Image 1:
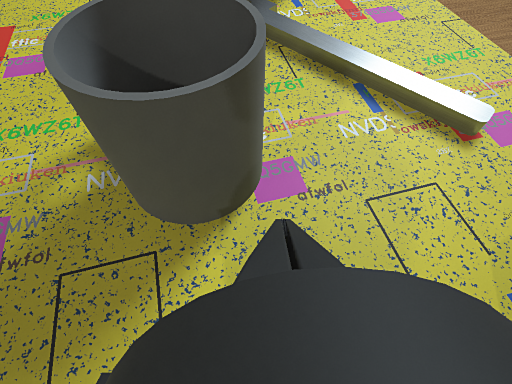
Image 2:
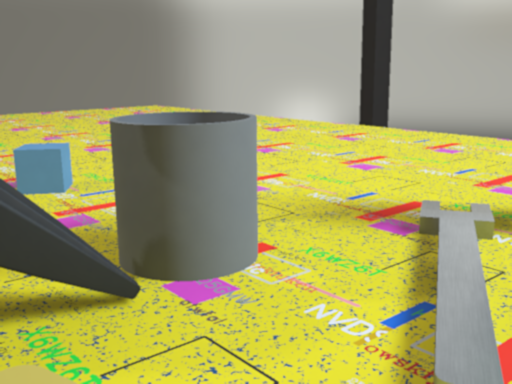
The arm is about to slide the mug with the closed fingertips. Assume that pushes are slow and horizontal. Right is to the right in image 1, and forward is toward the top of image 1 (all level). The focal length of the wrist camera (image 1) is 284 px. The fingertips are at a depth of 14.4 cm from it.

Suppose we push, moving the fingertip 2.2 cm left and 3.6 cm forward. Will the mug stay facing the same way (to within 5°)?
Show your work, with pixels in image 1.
The push goes from (282, 223) to (240, 167).
In image 1, it goes mostly up.
The center of mass is at (176, 118). Projected to the push's height, it's at (187, 156).
The push's line passes right of the center of mass.
Pushing up, right of the center of mass, turns it counterclockwise.
Answer: No

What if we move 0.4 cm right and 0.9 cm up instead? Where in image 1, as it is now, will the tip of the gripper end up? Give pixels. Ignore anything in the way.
(293, 215)

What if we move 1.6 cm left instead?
(251, 223)
